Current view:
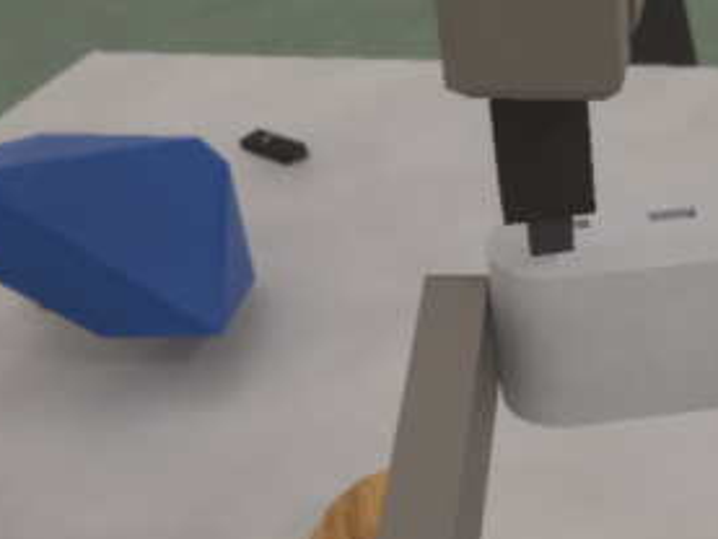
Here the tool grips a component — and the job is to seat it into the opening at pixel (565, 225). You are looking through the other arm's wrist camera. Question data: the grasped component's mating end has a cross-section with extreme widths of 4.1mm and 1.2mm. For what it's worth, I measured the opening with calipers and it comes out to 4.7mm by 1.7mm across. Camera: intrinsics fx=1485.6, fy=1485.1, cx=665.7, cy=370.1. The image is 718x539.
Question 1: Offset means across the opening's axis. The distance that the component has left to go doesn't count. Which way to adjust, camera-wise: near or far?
Far.

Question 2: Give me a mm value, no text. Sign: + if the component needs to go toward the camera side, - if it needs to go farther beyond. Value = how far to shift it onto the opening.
-6.4

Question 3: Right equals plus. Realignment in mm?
1.4 mm
